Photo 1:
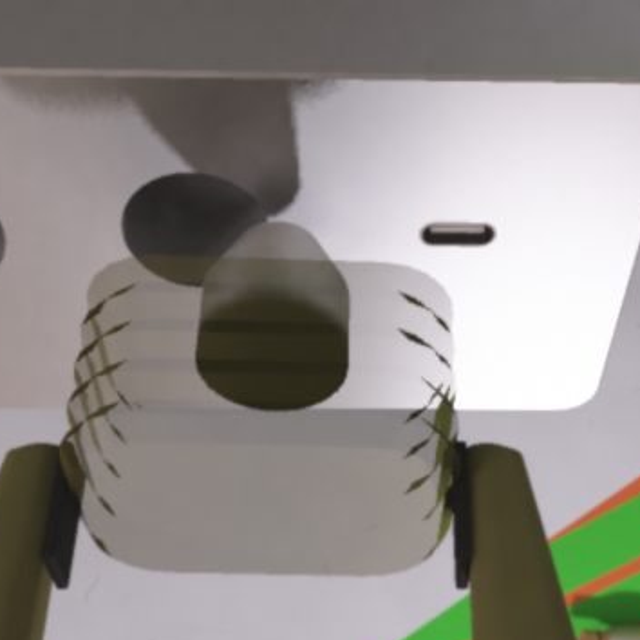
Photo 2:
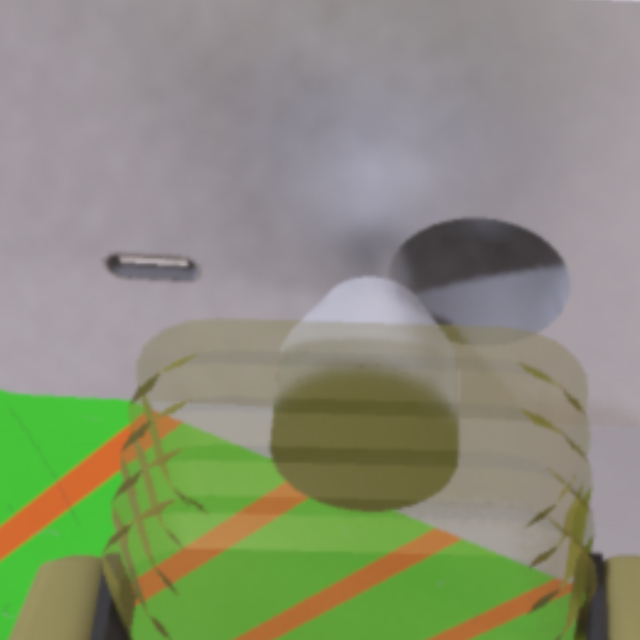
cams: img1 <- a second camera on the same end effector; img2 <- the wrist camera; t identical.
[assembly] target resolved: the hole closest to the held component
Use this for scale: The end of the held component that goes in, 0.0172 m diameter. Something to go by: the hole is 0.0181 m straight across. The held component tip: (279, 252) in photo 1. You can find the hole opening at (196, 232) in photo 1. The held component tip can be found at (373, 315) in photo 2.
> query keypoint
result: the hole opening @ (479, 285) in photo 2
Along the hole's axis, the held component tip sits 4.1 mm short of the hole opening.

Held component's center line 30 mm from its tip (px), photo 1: (266, 457)
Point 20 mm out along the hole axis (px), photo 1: (186, 352)
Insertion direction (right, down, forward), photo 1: [-0.04, -0.82, 0.57]
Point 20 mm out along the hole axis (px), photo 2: (470, 450)
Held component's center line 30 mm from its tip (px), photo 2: (357, 567)
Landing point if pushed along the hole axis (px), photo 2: (376, 284)
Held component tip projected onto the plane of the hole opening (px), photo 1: (279, 229)

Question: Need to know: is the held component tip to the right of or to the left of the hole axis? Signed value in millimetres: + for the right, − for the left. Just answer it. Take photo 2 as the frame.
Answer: -10.1

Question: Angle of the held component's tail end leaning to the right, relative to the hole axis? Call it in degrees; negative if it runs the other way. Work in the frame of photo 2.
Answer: 2

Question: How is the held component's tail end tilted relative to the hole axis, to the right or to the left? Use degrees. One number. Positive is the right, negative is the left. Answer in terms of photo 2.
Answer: 2

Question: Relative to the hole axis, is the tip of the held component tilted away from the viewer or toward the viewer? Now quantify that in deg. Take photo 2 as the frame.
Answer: Away, 4°

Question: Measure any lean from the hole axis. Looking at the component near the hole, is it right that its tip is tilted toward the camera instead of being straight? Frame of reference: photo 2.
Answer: No

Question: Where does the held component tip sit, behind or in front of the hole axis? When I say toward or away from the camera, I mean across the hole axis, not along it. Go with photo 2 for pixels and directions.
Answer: Behind

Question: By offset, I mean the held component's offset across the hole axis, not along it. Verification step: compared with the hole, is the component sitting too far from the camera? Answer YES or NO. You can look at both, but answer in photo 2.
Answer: YES

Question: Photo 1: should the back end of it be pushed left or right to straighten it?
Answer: right
